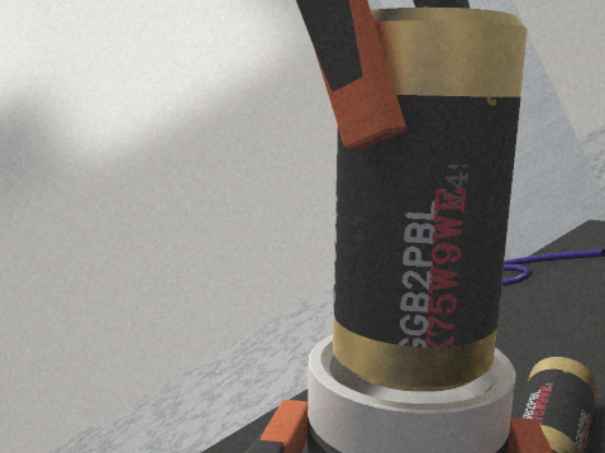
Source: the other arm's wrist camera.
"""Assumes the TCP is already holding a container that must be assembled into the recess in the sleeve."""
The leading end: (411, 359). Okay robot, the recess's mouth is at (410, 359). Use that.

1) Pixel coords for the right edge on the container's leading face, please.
(481, 364)

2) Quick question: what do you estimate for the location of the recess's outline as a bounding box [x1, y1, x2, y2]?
[329, 329, 493, 398]

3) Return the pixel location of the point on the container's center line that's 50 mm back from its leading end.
(428, 91)

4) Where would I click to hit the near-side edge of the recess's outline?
(407, 398)

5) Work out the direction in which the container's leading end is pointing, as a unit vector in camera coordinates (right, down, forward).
[-0.02, 0.96, 0.28]

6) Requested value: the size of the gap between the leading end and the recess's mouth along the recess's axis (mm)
2.2 mm

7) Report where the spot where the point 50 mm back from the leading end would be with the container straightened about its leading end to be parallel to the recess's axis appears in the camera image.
(428, 91)

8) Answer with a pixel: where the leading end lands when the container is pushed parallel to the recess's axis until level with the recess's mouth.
(410, 369)

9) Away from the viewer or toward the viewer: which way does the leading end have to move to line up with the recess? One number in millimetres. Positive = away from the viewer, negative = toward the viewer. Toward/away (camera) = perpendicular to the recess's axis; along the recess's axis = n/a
4.7

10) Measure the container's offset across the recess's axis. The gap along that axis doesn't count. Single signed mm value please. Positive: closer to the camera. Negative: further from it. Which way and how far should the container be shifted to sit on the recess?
-4.7

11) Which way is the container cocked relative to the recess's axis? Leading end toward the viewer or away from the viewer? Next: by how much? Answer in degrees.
0 degrees

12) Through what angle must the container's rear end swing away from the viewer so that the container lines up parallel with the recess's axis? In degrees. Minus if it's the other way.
0
